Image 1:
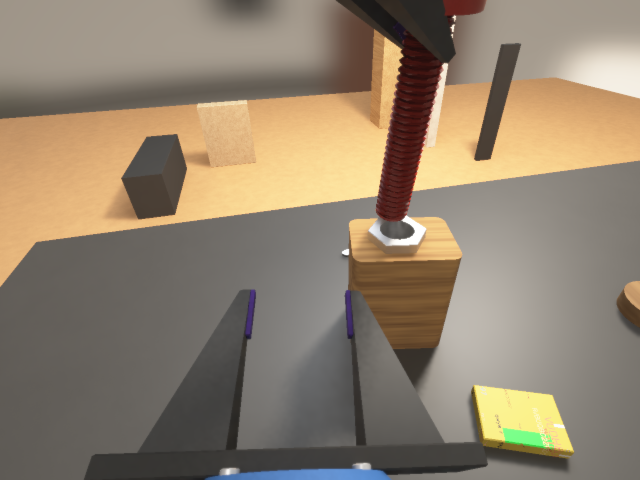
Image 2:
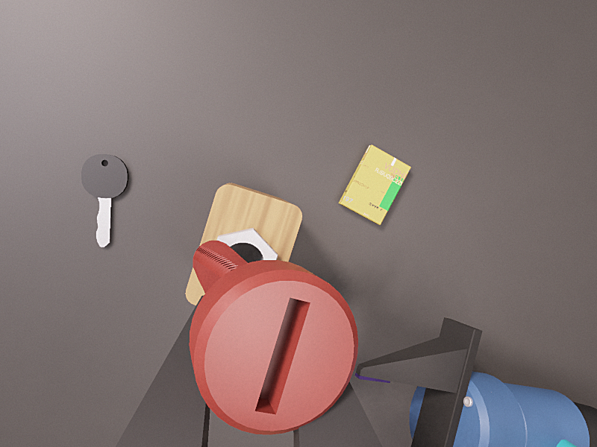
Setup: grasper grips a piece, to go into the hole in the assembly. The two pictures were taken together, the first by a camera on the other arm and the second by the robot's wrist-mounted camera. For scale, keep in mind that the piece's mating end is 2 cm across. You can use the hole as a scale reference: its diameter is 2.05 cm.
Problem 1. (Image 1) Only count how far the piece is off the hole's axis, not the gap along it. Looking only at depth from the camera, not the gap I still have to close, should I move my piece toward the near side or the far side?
Toward the near side.
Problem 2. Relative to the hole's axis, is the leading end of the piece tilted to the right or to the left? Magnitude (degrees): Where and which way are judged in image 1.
Left, 5°
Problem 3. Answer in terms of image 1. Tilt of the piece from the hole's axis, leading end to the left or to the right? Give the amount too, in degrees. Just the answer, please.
Left, 5°
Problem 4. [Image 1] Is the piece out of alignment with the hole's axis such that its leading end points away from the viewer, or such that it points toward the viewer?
Away
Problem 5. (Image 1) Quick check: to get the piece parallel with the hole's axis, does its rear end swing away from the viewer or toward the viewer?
Away
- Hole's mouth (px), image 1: [397, 229]
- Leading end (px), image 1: [391, 211]
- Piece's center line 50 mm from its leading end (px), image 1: [406, 137]
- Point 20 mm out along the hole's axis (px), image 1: [400, 199]
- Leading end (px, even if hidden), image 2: [213, 260]
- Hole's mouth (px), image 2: [242, 263]
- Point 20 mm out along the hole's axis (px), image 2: [243, 271]
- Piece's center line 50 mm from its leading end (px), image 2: [230, 284]
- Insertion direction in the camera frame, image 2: [-0.13, -0.10, 0.99]
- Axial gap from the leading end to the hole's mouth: 4.0 mm
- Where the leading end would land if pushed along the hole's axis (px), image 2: [214, 259]
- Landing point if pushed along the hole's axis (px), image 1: [390, 217]
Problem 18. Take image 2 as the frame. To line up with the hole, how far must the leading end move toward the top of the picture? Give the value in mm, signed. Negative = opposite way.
-2.5
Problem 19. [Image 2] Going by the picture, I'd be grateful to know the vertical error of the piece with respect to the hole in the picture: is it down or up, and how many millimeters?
Up, 2.5 mm
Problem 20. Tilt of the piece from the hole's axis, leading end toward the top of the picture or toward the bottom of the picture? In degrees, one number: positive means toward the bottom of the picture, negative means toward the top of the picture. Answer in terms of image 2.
0
